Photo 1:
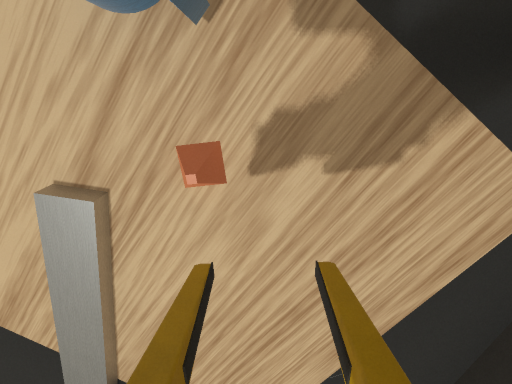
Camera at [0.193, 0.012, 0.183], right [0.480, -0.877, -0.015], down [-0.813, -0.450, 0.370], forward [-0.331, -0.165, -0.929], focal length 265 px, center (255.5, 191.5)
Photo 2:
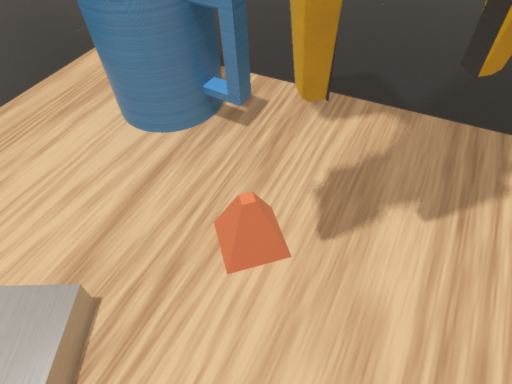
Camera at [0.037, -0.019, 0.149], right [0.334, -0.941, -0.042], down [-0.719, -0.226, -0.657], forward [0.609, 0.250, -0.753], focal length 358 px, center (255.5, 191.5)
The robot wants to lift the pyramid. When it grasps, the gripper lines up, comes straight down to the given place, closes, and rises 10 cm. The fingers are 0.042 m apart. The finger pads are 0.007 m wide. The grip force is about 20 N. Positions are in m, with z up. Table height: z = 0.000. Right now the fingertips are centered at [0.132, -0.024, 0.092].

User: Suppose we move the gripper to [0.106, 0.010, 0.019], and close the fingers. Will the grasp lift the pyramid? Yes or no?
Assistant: No

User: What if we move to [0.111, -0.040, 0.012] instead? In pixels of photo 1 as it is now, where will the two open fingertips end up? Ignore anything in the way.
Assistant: [238, 229] and [296, 228]

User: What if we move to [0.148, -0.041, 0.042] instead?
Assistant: [265, 206] and [337, 204]
